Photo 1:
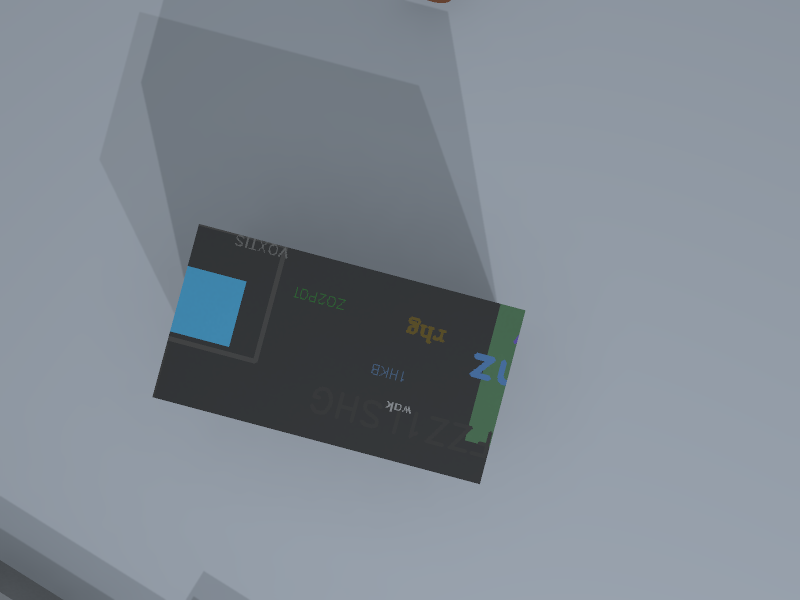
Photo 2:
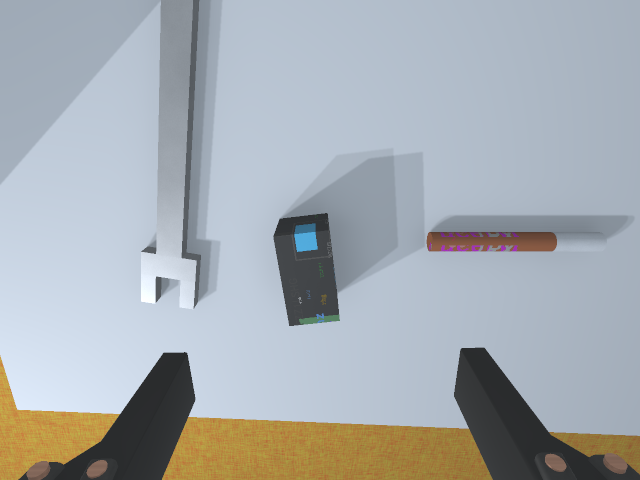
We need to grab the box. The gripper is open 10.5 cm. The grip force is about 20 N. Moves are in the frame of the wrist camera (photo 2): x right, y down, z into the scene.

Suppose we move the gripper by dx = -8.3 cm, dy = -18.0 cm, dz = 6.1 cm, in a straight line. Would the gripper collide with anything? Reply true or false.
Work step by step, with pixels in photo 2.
Path of the gripper's tip: [324, 375] to [175, 16]
Height above the table: 17.0 cm to 4.9 cm
Nothing is in the way.
Answer: false
